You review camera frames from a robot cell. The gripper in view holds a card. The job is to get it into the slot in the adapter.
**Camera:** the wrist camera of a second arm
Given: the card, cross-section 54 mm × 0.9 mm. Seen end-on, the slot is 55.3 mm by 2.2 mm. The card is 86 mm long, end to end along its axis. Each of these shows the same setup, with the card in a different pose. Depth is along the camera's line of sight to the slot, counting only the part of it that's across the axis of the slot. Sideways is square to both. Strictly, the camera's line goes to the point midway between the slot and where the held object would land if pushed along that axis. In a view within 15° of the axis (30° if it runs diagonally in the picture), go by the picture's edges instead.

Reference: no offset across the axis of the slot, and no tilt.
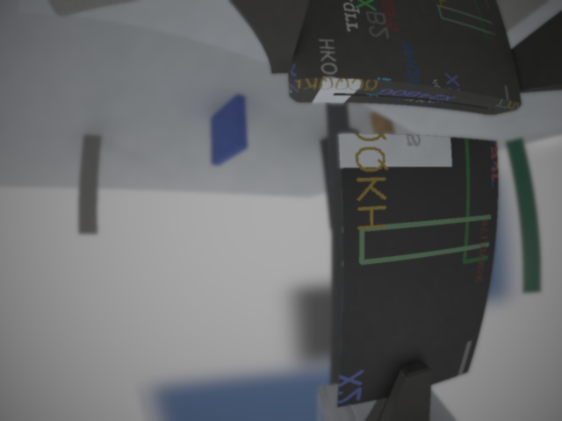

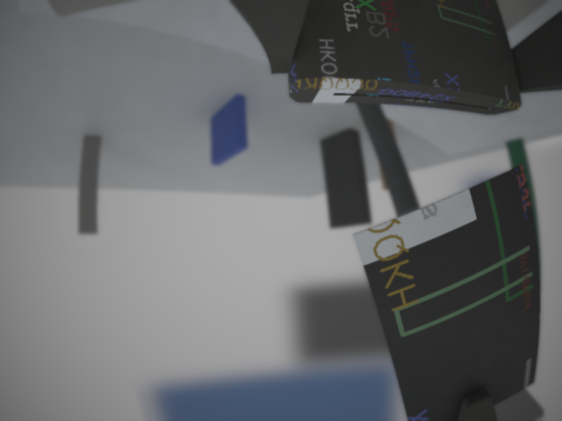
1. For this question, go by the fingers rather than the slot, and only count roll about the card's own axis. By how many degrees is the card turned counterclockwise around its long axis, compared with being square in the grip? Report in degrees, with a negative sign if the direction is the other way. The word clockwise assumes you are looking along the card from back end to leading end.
0
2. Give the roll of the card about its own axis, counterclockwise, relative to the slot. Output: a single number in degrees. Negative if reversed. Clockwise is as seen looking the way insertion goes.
12
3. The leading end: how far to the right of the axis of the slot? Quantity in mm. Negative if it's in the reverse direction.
4.0
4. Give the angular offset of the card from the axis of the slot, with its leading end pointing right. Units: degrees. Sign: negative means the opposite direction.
-17
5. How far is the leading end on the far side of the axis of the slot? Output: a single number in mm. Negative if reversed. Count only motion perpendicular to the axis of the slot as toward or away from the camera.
-5.8
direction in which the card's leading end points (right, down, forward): [-0.37, -0.93, -0.05]
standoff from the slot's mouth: 26.6 mm

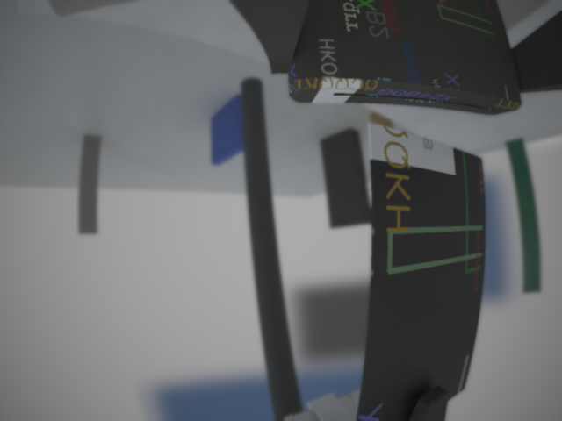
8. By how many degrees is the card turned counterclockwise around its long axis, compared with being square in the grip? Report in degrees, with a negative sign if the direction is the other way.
0
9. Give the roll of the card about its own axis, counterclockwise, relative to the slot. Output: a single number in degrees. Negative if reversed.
-20
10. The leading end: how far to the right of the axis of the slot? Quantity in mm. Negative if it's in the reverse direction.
2.2
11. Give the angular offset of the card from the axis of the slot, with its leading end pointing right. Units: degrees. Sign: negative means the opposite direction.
-2
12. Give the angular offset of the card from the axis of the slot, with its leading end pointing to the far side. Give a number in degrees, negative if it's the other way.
10
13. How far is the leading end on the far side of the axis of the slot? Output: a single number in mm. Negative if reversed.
2.5
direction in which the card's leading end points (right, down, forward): [0.01, -1.00, 0.05]
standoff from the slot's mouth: 12.0 mm

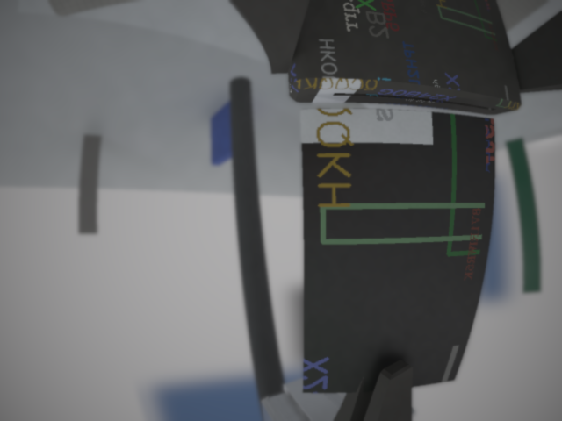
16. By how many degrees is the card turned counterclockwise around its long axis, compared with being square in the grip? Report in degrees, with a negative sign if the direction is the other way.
31
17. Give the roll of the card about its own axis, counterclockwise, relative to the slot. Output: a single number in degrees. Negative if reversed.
10
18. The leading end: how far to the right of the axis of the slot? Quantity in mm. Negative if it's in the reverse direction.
-5.8
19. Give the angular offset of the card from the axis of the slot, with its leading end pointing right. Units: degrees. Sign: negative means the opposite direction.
2
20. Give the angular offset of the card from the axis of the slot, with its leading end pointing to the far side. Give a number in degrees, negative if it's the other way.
-1
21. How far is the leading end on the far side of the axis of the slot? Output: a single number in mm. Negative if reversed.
-8.9
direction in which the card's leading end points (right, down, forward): [-0.03, -0.99, -0.16]
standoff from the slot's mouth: 4.5 mm

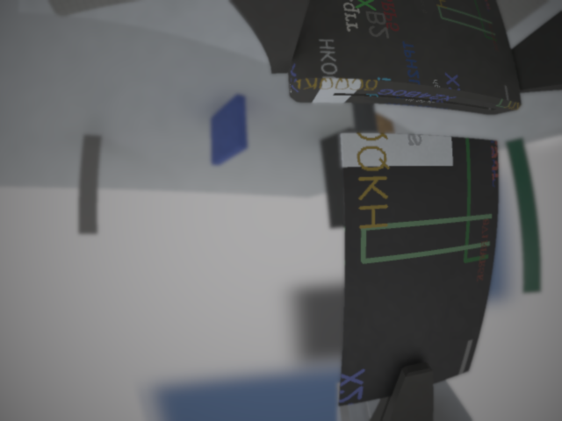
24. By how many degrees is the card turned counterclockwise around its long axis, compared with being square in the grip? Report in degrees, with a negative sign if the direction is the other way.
-7
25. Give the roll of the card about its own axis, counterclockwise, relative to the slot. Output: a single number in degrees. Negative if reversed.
0
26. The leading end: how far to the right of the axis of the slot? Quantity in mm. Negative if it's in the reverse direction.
0.3
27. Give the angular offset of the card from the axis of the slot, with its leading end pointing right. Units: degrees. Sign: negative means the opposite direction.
0
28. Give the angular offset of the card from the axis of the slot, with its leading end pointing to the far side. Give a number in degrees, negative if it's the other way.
0
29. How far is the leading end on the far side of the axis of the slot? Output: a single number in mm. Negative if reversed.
0.4
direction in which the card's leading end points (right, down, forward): [-0.05, -0.99, -0.12]
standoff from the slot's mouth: 10.0 mm

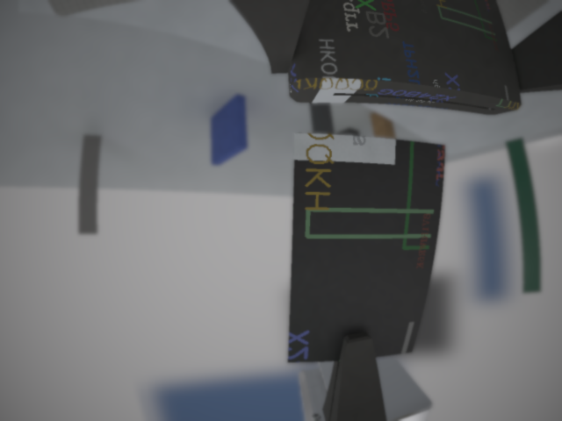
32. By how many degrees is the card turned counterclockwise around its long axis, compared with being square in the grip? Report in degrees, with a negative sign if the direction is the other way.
1
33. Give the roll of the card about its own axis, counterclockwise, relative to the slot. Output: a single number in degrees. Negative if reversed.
2
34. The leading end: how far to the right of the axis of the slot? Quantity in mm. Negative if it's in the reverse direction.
-16.7
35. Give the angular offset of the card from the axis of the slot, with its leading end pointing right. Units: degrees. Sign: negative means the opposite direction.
5
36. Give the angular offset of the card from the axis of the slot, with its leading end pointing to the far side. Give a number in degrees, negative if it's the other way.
-1
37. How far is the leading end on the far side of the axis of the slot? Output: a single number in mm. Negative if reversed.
12.1
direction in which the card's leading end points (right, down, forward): [0.02, -0.98, -0.18]
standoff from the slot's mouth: 8.6 mm

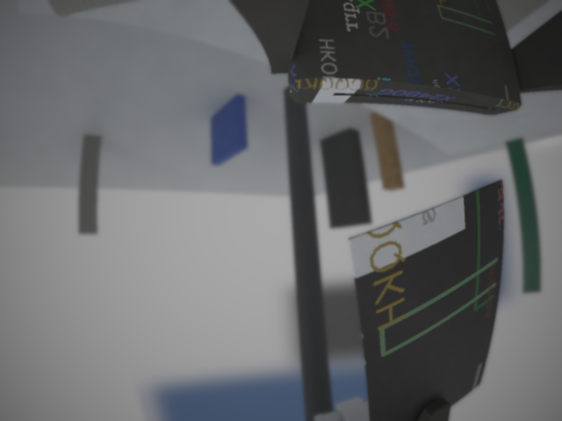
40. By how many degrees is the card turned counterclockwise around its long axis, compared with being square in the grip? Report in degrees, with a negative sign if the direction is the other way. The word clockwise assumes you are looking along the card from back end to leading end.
0
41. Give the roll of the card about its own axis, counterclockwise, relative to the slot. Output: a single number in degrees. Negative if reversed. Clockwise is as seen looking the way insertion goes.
-11
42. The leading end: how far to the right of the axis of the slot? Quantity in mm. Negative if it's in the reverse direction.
3.1
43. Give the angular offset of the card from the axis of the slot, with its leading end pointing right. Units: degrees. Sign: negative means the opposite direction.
-6
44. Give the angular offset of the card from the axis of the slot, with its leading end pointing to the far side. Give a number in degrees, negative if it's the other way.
-9
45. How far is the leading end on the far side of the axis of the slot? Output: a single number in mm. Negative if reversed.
-12.1
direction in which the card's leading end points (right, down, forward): [-0.23, -0.95, -0.20]
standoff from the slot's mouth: 27.3 mm

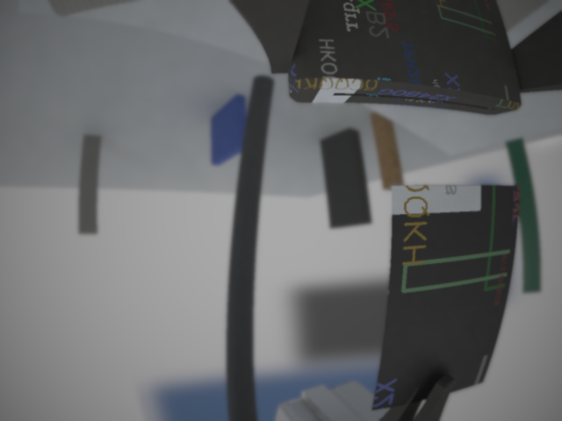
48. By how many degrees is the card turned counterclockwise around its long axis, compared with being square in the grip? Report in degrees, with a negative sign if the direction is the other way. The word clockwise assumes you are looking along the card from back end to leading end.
30
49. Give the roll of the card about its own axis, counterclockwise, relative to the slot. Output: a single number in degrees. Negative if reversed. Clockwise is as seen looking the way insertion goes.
4
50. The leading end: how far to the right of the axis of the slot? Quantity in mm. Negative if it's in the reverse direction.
10.1
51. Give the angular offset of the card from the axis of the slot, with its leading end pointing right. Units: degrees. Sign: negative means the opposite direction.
0
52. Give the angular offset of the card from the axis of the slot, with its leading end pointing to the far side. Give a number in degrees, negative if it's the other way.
1
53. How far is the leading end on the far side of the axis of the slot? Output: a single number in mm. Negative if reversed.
15.8
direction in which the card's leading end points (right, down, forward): [-0.04, -0.99, -0.10]
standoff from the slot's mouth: 24.4 mm
